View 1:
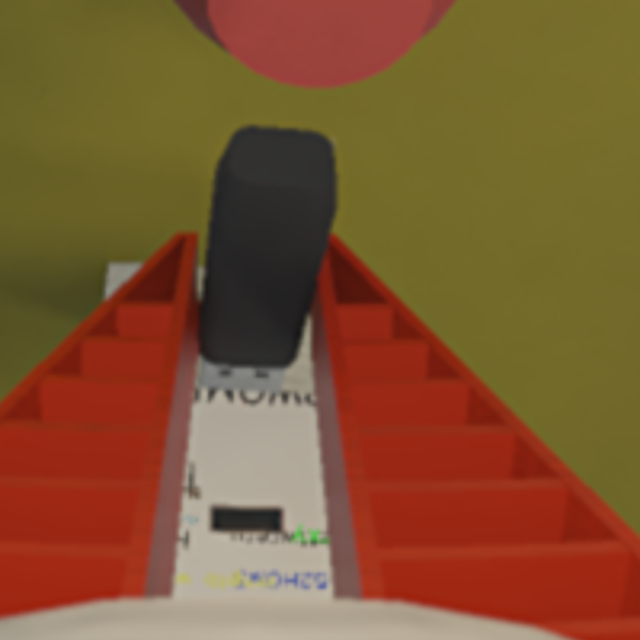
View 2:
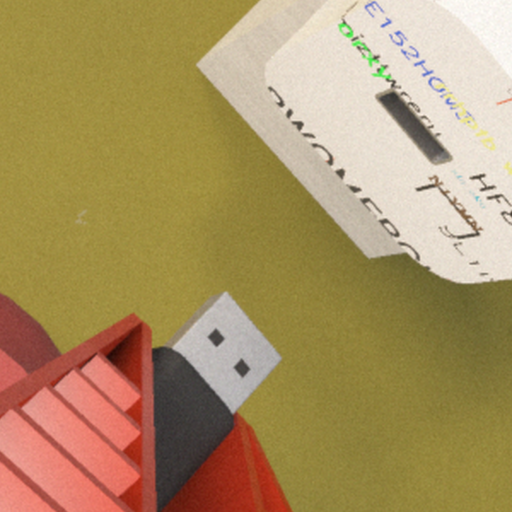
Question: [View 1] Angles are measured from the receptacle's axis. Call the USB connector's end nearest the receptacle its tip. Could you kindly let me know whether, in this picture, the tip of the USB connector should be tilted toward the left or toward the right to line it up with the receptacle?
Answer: The tip should be tilted toward the right.
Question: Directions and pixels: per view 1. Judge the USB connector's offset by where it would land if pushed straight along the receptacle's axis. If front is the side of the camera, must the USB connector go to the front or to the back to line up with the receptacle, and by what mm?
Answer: To the front, 2.1 mm.
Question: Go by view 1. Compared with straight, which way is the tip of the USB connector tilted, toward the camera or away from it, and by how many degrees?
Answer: Away from the camera, 10.5°
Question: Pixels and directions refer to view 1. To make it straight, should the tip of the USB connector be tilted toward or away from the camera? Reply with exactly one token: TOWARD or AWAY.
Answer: TOWARD
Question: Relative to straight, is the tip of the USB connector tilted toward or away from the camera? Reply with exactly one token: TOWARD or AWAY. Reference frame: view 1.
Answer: AWAY
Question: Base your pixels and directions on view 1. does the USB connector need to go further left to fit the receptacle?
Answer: no
